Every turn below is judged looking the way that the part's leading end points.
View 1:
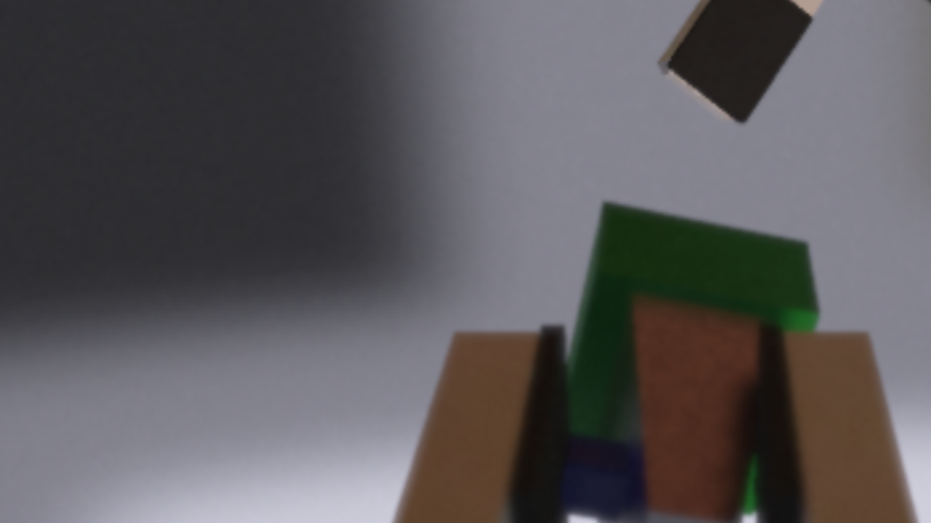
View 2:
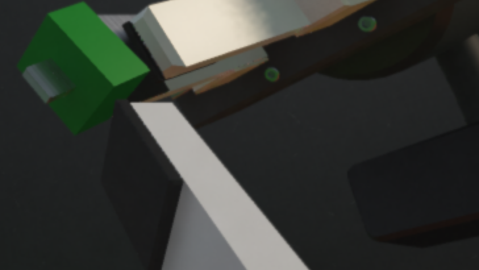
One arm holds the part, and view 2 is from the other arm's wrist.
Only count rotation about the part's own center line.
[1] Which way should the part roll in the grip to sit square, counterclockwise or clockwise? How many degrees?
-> Counterclockwise, 13°
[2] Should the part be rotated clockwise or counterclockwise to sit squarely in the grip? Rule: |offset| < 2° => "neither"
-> Counterclockwise
